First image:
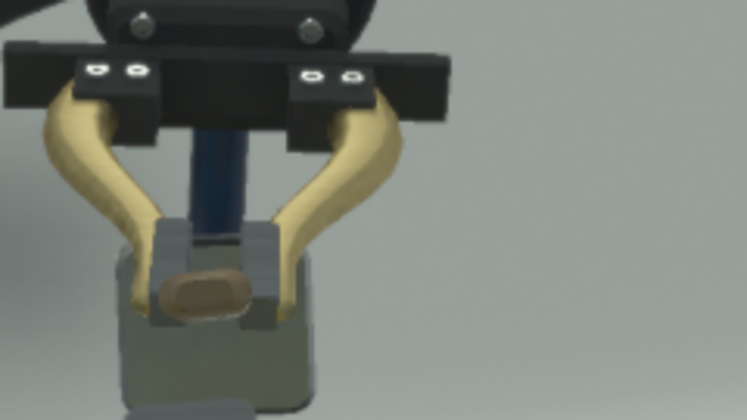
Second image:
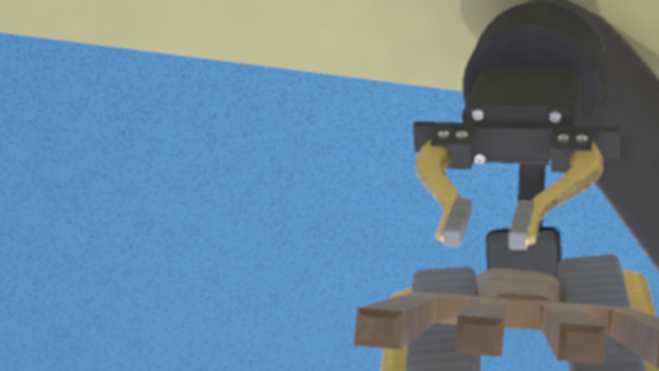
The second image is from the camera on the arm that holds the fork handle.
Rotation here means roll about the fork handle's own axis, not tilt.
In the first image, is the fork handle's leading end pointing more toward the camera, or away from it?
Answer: toward
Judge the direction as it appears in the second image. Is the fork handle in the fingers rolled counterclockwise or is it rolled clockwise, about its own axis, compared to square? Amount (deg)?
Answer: 9° clockwise
